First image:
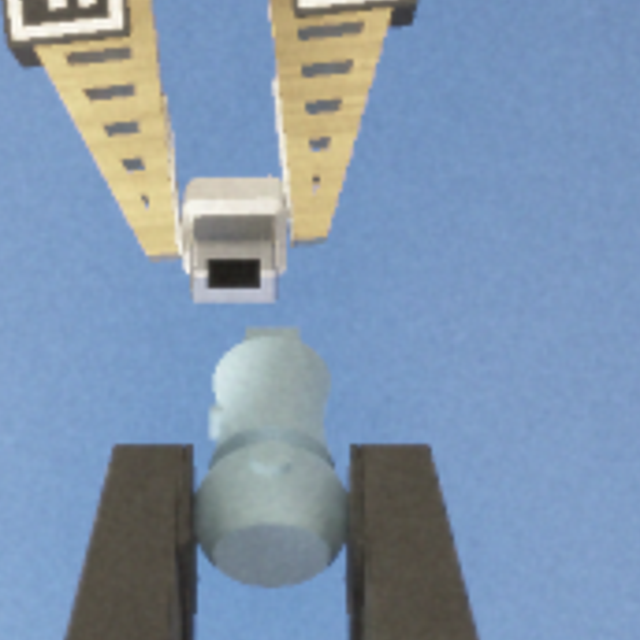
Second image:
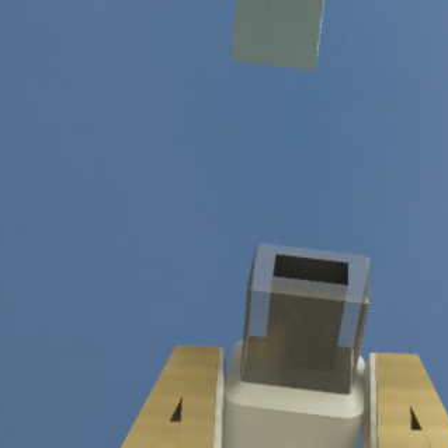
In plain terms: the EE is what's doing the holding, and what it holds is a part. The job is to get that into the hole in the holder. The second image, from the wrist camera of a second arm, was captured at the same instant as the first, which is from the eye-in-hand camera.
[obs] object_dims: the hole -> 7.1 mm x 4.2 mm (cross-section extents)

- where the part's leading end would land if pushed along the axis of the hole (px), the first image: [272, 283]
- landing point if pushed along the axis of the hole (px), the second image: [258, 255]
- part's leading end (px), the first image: [272, 339]
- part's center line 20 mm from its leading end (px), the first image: [272, 427]
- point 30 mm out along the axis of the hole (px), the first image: [227, 371]
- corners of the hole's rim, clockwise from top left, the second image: [275, 253], [348, 262], [347, 285], [272, 276]
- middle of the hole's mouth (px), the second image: [311, 269]
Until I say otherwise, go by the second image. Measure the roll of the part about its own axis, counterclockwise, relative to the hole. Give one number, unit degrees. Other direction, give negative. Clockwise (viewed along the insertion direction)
-1
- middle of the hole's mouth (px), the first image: [233, 274]
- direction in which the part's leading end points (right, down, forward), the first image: [0.00, -0.59, 0.80]
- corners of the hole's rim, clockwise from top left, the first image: [205, 259], [259, 258], [260, 288], [206, 289]
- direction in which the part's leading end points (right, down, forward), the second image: [-0.09, 0.81, 0.58]
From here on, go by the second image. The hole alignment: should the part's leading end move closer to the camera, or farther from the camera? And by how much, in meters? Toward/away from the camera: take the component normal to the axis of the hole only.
0.0014 m closer
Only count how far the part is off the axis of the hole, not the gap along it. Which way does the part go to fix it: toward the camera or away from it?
Toward the camera, 1.4 mm.
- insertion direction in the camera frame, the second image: [-0.08, 0.75, 0.66]
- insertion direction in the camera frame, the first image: [0.00, -0.52, 0.86]
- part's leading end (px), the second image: [275, 60]
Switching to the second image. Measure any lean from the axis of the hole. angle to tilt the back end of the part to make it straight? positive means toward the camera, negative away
+5°
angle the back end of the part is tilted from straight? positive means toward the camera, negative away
-5°
